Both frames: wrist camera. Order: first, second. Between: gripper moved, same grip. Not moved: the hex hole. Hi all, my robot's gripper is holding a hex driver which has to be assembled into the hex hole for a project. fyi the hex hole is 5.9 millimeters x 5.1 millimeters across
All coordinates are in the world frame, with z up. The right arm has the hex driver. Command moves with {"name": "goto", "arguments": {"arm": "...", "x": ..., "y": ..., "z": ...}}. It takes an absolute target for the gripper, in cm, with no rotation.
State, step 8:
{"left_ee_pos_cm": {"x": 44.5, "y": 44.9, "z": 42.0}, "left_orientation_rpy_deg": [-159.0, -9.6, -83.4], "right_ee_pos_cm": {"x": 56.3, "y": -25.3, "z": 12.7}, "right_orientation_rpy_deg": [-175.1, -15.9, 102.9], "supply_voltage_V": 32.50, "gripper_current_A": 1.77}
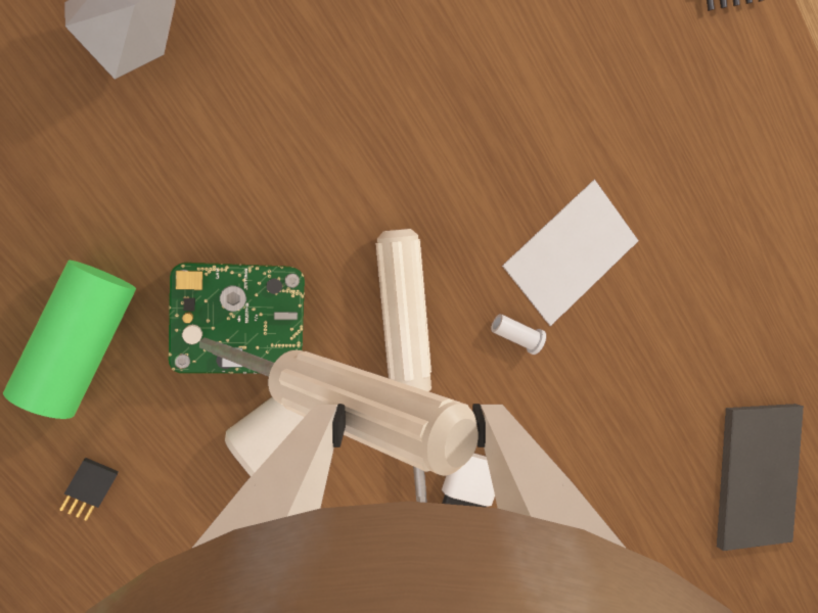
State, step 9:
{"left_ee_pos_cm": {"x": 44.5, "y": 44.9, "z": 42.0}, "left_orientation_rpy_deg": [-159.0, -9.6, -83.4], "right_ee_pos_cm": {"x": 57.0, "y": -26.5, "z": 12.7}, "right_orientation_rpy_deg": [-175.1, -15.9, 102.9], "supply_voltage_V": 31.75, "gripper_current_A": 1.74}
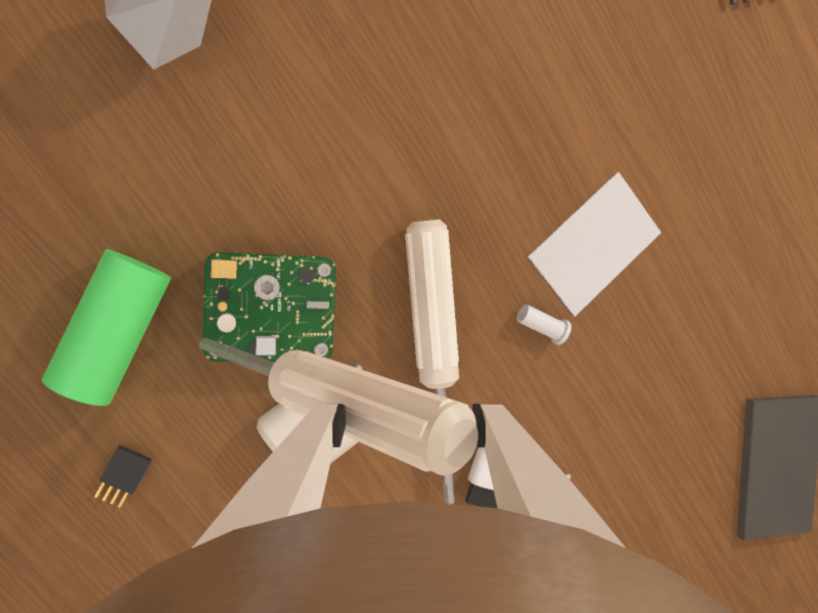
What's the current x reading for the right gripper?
57.0 cm

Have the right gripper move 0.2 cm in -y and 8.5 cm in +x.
{"name": "goto", "arguments": {"arm": "right", "x": 65.5, "y": -26.7, "z": 12.7}}
